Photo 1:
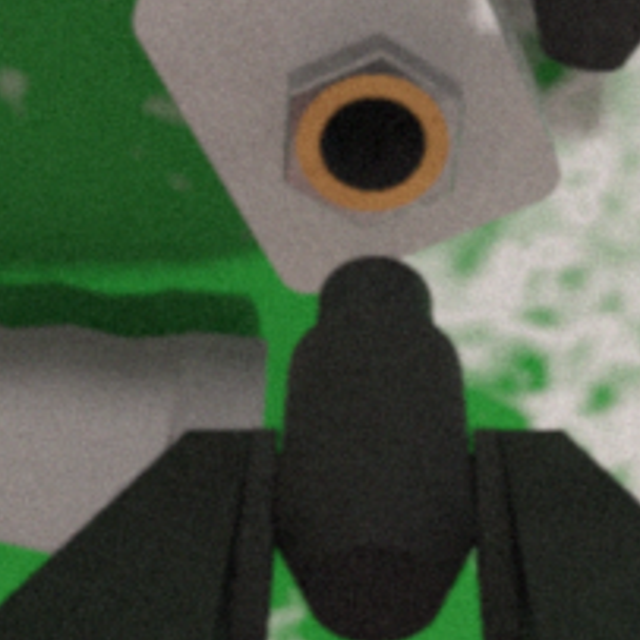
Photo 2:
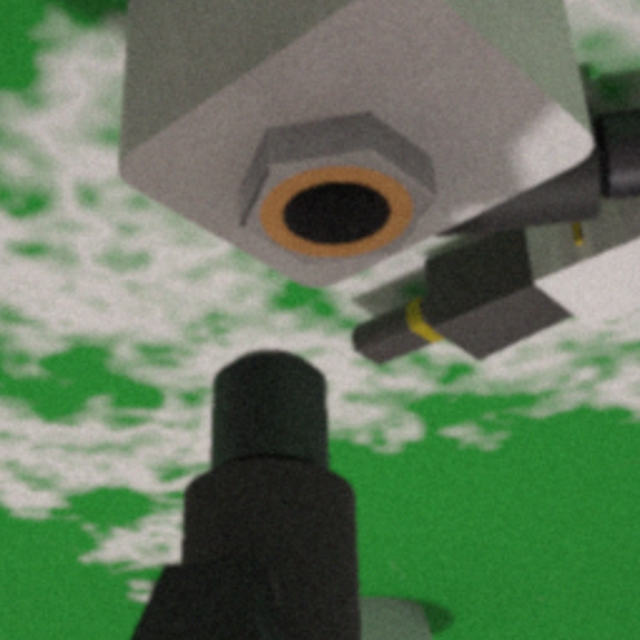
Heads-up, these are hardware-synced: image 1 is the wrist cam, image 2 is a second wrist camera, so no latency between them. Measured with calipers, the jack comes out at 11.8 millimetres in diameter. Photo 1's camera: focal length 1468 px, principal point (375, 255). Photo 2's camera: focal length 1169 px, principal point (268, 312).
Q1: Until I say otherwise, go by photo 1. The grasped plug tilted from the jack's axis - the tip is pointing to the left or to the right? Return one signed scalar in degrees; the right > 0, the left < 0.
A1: 2
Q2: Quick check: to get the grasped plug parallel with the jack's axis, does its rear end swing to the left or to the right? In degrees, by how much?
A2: Right, 2°
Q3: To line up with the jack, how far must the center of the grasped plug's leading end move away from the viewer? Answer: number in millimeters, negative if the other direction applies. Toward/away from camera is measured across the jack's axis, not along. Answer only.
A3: -7.7
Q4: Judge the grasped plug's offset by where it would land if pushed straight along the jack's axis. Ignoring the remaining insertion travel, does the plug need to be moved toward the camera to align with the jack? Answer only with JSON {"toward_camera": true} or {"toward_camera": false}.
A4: {"toward_camera": true}
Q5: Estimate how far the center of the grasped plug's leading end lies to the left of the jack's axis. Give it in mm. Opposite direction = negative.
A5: 0.9
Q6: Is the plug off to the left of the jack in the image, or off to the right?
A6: It's off to the left.
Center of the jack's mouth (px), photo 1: (372, 145)
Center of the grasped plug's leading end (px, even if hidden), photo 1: (375, 294)
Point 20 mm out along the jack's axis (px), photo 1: (380, 240)
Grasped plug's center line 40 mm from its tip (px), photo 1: (375, 579)
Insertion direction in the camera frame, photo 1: [-0.04, -0.52, 0.85]
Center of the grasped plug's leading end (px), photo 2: (269, 369)
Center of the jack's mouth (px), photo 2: (336, 214)
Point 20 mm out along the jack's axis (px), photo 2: (345, 378)
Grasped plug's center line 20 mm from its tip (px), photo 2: (269, 557)
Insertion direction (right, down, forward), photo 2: [-0.01, -0.85, 0.52]
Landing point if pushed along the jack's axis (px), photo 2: (267, 226)
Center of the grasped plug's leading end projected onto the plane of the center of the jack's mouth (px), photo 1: (369, 207)
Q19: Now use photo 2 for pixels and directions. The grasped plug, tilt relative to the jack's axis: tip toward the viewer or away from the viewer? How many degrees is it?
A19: Away, 2°
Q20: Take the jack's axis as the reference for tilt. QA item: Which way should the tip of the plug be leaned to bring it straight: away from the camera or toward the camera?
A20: The tip should be leaned 2° toward the camera.
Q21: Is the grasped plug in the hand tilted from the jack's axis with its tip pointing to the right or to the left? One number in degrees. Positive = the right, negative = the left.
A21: 1
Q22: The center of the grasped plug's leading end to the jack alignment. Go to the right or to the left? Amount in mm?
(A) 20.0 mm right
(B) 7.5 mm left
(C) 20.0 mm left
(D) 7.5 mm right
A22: D
